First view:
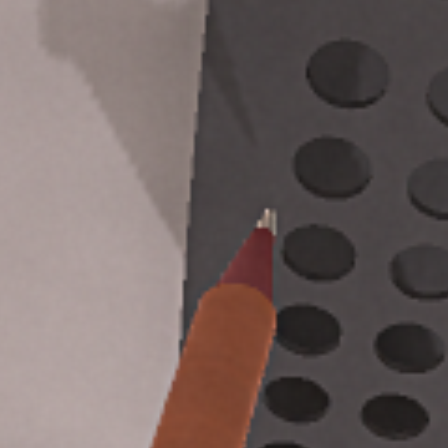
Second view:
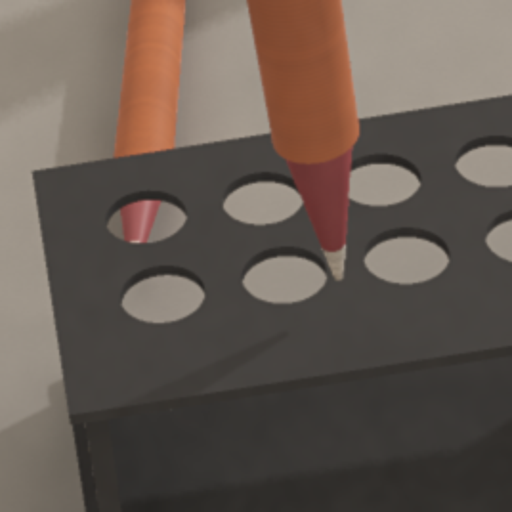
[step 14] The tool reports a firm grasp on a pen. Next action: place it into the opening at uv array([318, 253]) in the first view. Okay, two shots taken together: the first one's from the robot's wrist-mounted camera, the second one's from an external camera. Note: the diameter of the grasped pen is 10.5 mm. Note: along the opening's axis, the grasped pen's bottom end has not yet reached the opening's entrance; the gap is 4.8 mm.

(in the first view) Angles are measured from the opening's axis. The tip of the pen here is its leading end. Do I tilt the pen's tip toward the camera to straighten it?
Yes.

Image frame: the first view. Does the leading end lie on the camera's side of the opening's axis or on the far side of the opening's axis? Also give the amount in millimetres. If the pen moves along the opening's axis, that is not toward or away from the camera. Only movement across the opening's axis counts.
camera's side, 10.1 mm

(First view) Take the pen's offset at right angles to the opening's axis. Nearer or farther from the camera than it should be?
nearer

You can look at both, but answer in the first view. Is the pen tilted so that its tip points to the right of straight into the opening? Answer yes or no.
yes
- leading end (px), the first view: [270, 212]
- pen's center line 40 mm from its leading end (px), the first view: [212, 395]
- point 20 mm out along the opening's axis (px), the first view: [298, 348]
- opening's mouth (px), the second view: [406, 255]
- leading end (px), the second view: [338, 277]
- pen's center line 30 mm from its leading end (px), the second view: [309, 97]
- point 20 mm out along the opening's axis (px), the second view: [408, 135]
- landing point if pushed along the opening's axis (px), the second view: [339, 304]
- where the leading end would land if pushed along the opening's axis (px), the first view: [276, 190]

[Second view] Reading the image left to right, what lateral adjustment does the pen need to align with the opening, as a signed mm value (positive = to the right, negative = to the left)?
+8.8 mm

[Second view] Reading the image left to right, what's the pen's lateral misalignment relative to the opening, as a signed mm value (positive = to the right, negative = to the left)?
-8.8 mm
